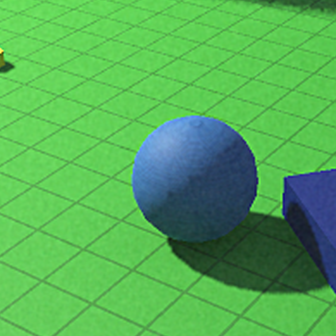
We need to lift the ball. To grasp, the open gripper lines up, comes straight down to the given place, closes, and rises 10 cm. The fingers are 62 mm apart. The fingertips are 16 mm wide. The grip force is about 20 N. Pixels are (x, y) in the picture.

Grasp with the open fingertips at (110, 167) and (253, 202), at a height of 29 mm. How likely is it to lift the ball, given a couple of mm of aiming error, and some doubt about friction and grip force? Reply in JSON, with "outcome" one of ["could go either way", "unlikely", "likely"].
{"outcome": "likely"}
